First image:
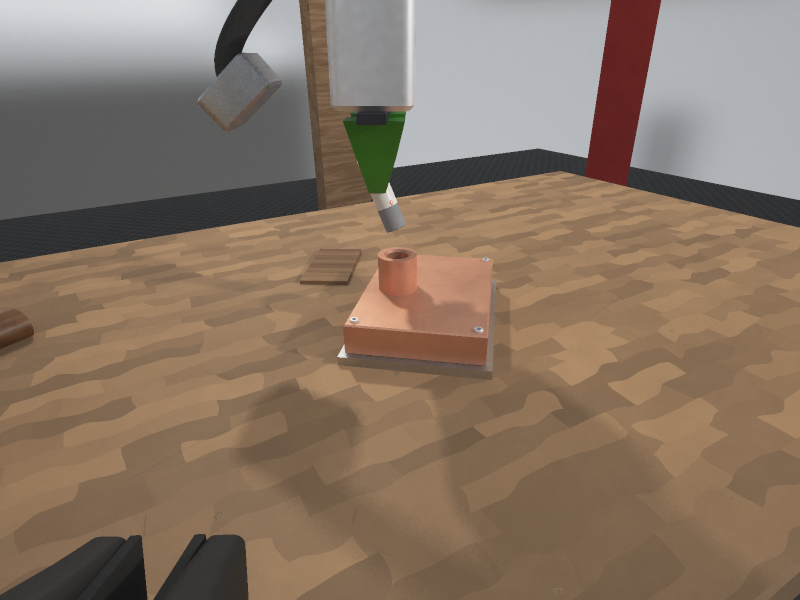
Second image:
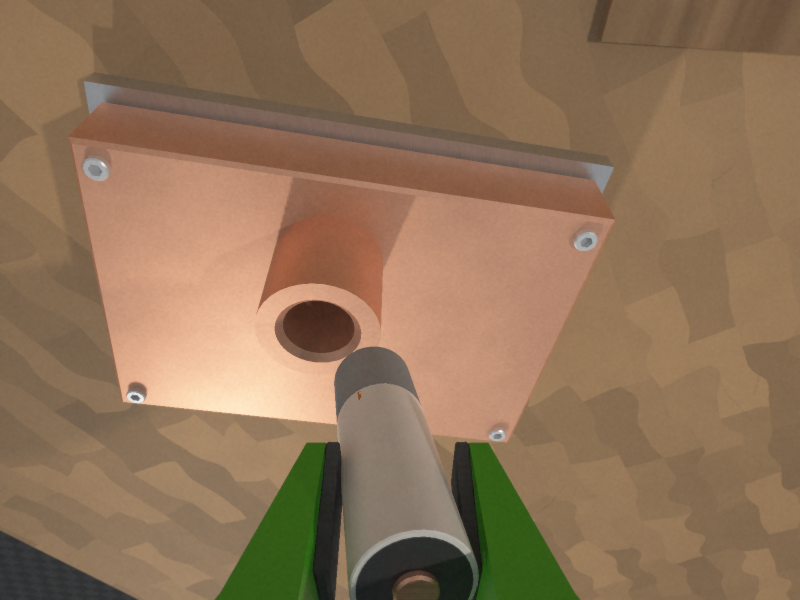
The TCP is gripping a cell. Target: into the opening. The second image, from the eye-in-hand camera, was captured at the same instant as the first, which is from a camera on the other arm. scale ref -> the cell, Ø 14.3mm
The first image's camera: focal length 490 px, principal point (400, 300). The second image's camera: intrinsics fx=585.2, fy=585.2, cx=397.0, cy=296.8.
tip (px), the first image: (396, 228)
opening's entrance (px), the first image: (397, 254)
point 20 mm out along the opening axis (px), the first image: (396, 224)
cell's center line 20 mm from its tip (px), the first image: (384, 200)
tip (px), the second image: (372, 380)
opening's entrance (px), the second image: (318, 332)
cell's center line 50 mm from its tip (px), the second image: (415, 587)
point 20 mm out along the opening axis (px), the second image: (306, 408)
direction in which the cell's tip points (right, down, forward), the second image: [-0.13, -0.31, 0.94]
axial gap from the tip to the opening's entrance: 13.8 mm
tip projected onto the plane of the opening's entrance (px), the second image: (374, 330)
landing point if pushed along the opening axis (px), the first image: (396, 247)
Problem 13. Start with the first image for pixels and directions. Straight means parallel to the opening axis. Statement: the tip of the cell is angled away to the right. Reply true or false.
true
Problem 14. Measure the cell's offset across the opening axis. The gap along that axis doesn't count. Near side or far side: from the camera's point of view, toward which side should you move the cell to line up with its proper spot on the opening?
Near side
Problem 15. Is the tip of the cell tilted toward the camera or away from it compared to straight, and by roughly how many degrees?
Toward the camera, 9.0°
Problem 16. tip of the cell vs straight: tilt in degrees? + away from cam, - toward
-9.0°
